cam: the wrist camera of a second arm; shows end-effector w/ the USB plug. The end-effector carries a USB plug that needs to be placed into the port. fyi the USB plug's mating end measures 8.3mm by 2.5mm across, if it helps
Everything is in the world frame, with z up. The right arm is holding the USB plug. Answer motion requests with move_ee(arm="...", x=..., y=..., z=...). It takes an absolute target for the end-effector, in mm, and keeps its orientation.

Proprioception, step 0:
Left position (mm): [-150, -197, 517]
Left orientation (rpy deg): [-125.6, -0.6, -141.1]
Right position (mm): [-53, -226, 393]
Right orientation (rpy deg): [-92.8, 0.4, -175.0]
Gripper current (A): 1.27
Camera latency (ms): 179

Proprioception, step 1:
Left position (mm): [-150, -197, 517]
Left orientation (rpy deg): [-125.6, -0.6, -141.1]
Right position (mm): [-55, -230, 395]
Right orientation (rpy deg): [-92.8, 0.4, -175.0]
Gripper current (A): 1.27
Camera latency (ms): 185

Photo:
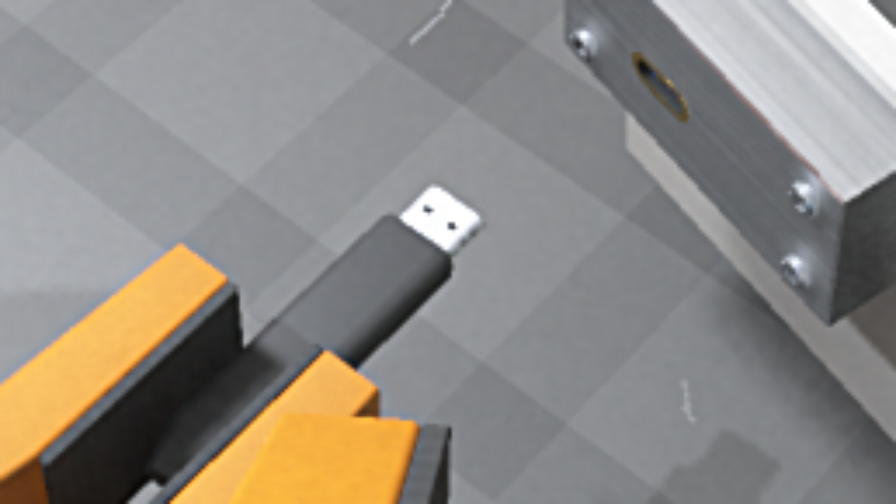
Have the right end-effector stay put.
move_ee(arm="right", x=-55, y=-230, z=395)
